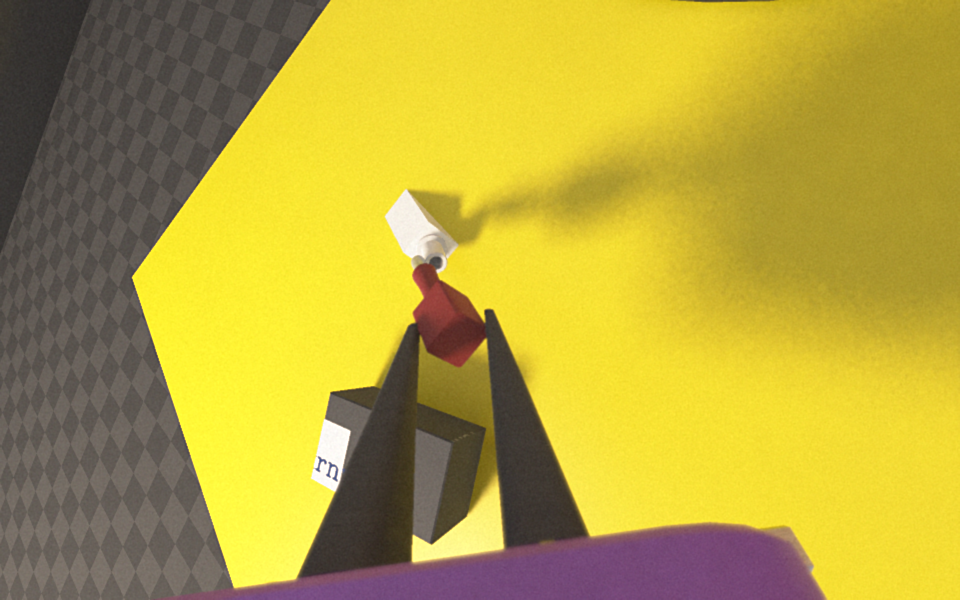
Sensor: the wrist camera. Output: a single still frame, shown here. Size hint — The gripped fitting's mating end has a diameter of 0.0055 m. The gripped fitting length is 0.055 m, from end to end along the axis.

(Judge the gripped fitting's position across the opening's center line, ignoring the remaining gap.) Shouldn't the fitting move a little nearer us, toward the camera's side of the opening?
No

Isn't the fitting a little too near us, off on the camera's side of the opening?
Yes

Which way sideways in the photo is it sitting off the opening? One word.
left

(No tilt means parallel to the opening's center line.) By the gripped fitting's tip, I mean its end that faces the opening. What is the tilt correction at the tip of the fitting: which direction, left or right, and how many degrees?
Right, 6°

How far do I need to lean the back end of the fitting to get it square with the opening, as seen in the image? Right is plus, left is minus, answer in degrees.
-6°
